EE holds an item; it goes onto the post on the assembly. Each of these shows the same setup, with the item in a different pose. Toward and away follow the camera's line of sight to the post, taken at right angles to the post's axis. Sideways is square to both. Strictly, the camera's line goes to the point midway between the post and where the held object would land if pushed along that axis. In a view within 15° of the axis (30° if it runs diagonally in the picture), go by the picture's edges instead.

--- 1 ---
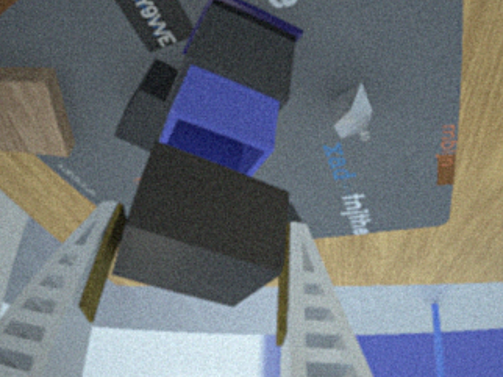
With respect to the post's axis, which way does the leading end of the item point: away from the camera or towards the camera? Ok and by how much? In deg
Away, 2.0°

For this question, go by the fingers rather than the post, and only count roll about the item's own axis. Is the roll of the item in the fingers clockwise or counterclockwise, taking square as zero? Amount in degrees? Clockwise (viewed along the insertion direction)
Clockwise, 22.3°

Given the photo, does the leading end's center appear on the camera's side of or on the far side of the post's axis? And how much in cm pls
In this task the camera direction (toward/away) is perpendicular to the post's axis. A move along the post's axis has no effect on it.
Camera's side, 0.69 cm

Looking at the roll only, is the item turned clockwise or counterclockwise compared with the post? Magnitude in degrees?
Clockwise, 0.6°

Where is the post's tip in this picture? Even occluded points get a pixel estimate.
[209, 156]

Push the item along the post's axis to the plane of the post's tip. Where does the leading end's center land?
[215, 144]

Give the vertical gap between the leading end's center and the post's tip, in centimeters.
2.09 cm

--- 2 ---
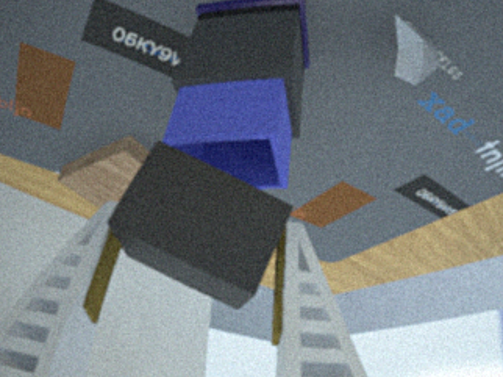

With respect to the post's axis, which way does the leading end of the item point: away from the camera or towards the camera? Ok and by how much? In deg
Towards, 6.6°

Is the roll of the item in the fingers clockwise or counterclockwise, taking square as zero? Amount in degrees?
Clockwise, 7.7°

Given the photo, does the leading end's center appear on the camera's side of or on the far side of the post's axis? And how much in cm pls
Camera's side, 0.27 cm

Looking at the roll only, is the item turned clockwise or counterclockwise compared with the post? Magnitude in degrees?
Clockwise, 22.9°

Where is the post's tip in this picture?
[227, 166]

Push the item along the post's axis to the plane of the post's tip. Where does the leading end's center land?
[225, 160]

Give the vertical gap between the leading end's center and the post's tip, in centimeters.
1.32 cm

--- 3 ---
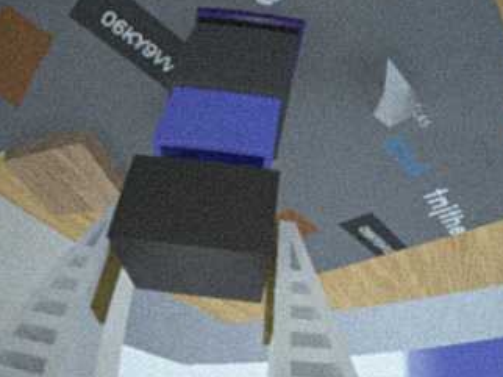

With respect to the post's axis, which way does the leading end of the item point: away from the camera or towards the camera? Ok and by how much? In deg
0.0°

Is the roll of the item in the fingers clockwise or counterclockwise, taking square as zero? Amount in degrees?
0.0°

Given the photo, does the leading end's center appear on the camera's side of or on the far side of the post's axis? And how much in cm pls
0.00 cm

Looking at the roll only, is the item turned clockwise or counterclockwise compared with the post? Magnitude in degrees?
0.0°

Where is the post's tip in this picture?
[211, 177]

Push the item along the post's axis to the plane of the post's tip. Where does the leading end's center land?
[211, 177]

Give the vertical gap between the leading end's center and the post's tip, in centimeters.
0.75 cm

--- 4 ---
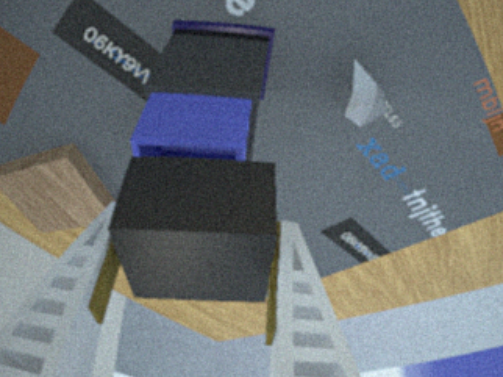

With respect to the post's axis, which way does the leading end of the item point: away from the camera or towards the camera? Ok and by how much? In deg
Away, 4.8°

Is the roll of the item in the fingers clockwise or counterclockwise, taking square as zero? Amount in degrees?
Counterclockwise, 0.4°

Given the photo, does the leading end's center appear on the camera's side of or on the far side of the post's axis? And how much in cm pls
Camera's side, 0.35 cm

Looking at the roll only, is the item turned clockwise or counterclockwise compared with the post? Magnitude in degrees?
0.0°

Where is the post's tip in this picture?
[187, 174]

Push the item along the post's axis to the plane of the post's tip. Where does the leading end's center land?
[208, 171]

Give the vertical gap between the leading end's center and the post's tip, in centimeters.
1.13 cm
